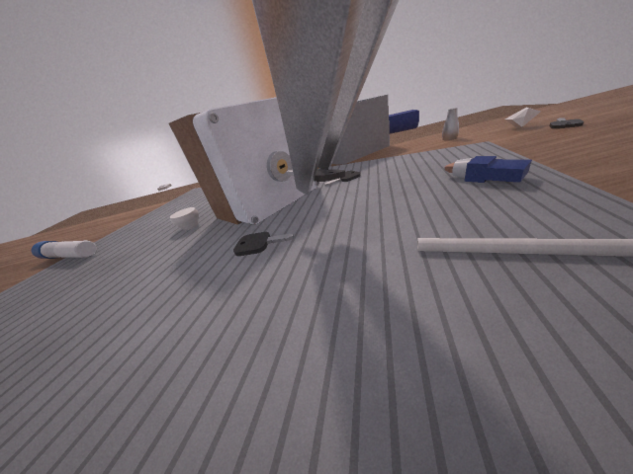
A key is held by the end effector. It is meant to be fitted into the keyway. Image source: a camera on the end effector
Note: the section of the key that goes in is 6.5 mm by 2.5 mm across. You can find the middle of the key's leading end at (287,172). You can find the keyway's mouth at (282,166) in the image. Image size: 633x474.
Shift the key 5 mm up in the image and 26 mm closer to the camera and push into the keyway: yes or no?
No. That move goes the wrong way. Tilt the key's tail end 2.2° up in the image, pivoting on its leading end. Twist it 11.3° counterclockwise, as seen from its tail end. Shift the key 5 mm up in the image and 26 mm farther from the camera. Then guide it straight in.
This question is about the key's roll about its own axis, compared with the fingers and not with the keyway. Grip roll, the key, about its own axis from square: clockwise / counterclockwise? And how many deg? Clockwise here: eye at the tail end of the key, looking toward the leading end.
Hard to tell from this view: probably between 44.0° clockwise and 2.0° clockwise. I'd look again from closer, or from another side.
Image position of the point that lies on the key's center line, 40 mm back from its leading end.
(332,175)
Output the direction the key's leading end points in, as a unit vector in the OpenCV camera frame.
[-0.76, -0.23, 0.61]
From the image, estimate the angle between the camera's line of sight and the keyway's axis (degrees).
40.4°
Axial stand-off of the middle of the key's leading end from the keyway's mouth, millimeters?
35 mm
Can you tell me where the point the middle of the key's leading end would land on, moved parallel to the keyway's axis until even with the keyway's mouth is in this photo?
(258,172)
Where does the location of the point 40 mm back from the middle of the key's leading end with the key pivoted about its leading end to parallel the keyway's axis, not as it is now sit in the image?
(332,172)
